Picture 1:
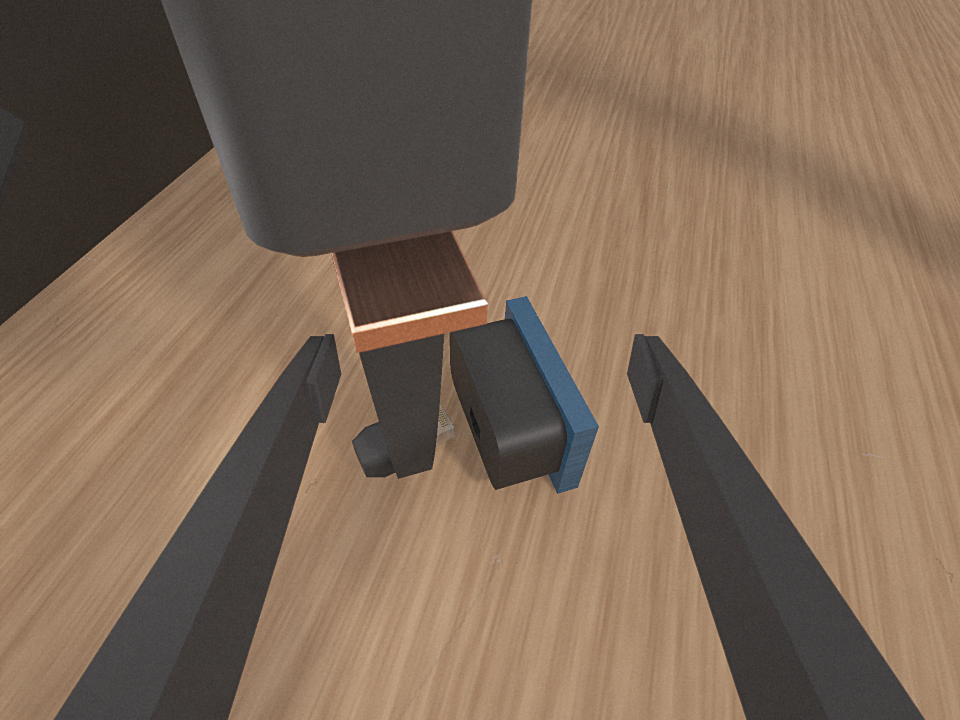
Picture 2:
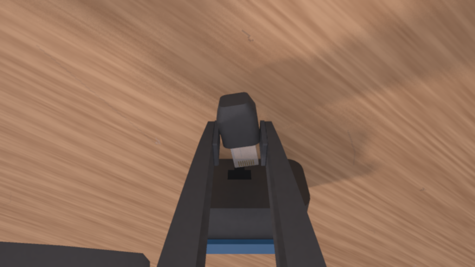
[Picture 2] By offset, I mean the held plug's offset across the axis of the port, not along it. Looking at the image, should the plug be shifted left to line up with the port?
Yes
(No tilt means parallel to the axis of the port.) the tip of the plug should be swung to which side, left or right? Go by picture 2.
left
